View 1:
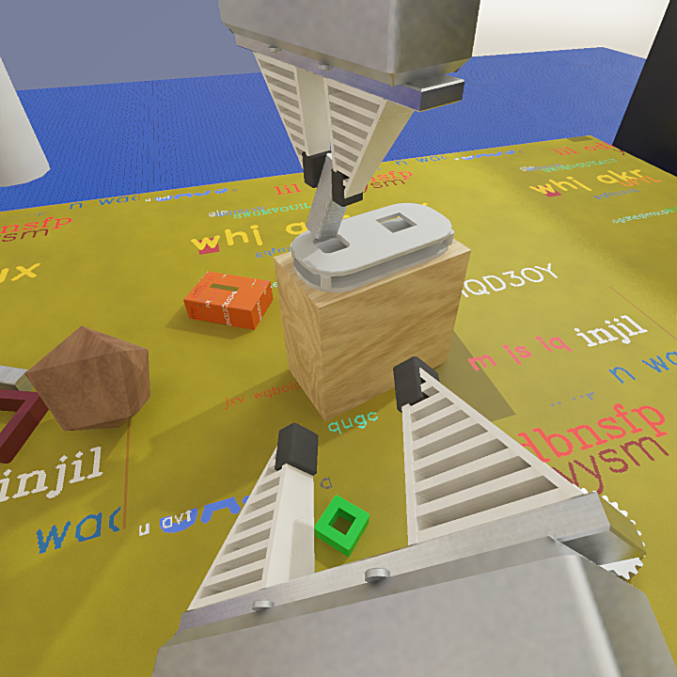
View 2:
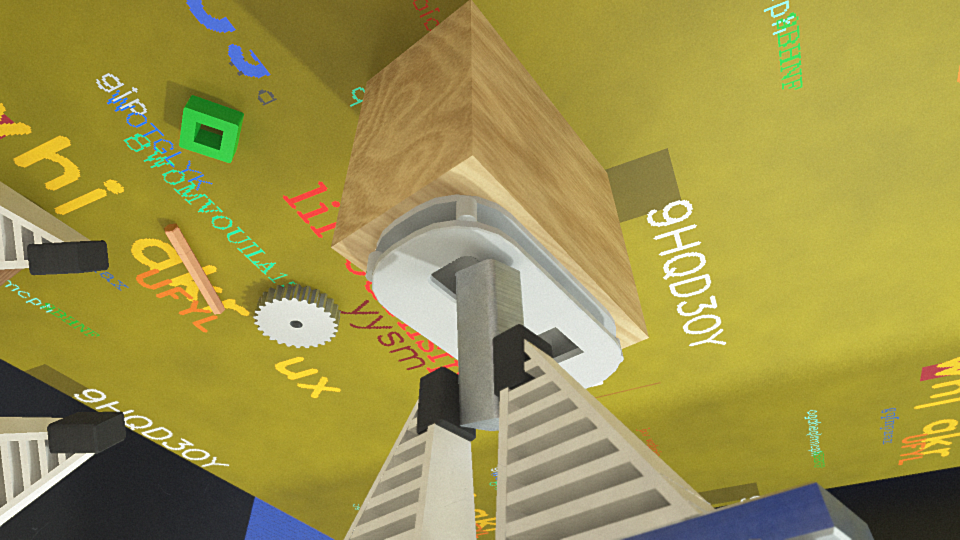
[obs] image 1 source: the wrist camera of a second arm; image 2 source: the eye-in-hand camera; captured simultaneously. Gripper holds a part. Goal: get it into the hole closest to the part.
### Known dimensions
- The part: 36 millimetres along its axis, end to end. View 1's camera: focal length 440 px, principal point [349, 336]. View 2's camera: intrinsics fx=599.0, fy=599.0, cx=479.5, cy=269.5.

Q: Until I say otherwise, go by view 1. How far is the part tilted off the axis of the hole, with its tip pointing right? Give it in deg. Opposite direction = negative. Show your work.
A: Tip at [321, 231]
10 mm back along its center line: [326, 213]
If it were straight, that would be at [320, 212]
The difference has a component of 6.7 px right
At about 2.13 px/mm, that's 6.7 / 2.13 = 3.1 mm
Its rear end leans asin(3.1 / 10) = 18° that way, so its tip points left
Answer: -18
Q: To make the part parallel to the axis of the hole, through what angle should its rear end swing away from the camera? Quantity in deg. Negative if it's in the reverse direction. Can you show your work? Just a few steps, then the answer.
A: Tip at [321, 231]
10 mm back along its center line: [326, 213]
If it were straight, that would be at [320, 212]
The difference has a component of 0.2 px toward the camera
At about 1.02 px/mm, that's 0.2 / 1.02 = 0.2 mm
Its rear end leans asin(0.2 / 10) = 1° that way, so its tip points away from the camera
Answer: 1
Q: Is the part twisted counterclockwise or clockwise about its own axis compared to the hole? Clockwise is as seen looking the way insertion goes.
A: Counterclockwise
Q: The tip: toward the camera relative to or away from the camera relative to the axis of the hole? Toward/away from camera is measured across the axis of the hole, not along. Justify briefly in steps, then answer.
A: View 1: tip at [321, 231], hole at [331, 243]
View 2: tip at [488, 273], hole at [464, 281]
Let g be the gap along the axis, d the offset away from view 1's camera, and s the offset to the right in view 1
s ≈ -4.8 mm
In view 1 it looks 5.7 mm out along the axis: 0.86 g + 0.52 d + 0.01 s = 5.7
In view 2 it looks 5.8 mm across the axis (right is positive): 0.98 d + 0.19 s = 5.8
Solving: g = 2.5 mm, d = 6.8 mm
Answer: Away
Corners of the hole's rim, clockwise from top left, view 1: [312, 240], [336, 233], [351, 245], [326, 253]
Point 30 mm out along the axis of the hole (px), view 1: [329, 182]
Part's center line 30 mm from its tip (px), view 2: [494, 396]
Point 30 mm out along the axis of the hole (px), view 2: [463, 383]
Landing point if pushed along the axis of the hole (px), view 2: [487, 265]
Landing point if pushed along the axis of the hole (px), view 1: [321, 236]
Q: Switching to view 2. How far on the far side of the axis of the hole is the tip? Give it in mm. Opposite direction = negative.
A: -5.8
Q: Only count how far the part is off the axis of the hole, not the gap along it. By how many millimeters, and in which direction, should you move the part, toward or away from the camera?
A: 5.8 mm away from the camera
